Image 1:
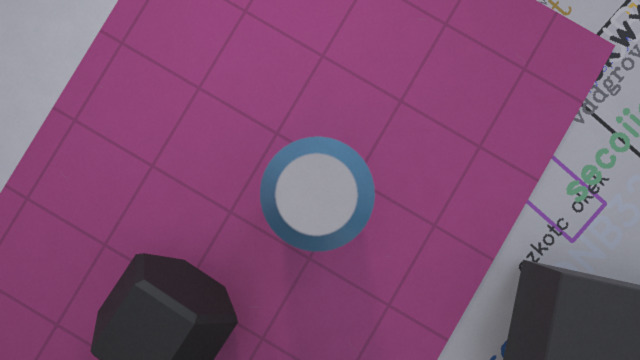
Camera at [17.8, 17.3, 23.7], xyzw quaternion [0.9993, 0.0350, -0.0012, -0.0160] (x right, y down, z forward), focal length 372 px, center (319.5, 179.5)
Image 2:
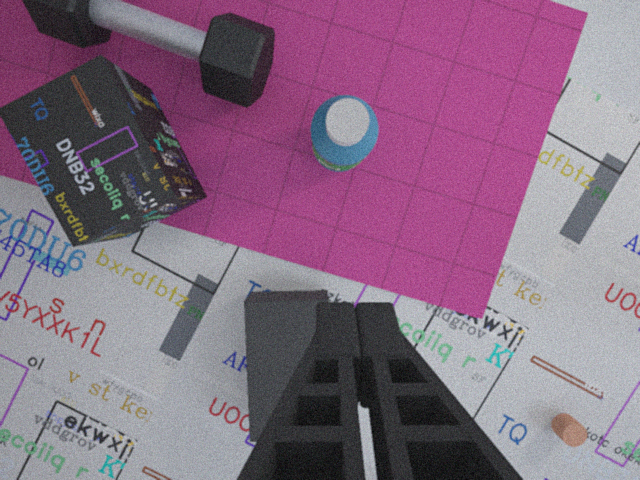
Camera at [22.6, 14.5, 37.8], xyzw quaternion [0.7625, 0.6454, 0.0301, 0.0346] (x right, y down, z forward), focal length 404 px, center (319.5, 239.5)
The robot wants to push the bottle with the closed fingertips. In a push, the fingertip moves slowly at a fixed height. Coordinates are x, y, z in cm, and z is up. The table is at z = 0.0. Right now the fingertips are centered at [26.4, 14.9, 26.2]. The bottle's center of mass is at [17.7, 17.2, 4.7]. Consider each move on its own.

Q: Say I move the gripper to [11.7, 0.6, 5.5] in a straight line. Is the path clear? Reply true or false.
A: false

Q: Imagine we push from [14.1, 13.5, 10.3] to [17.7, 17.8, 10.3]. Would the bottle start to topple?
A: Yes.

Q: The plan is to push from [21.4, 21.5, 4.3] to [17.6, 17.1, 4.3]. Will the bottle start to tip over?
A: No

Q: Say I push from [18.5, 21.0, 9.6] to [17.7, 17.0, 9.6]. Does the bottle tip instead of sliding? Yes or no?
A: Yes

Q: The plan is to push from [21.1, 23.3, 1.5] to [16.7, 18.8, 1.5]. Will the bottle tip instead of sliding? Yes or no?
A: No

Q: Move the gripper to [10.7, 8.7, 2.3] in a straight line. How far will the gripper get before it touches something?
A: About 25.2 cm
